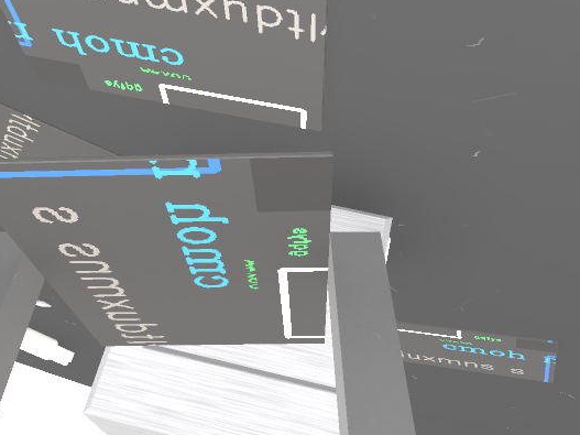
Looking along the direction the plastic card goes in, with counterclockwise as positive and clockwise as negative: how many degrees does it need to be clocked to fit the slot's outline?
-13°
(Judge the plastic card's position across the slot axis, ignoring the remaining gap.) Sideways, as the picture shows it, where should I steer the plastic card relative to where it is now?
Further right
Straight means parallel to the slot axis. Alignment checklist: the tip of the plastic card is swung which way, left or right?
right
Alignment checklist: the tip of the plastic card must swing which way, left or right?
left
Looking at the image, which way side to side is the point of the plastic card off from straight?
Right
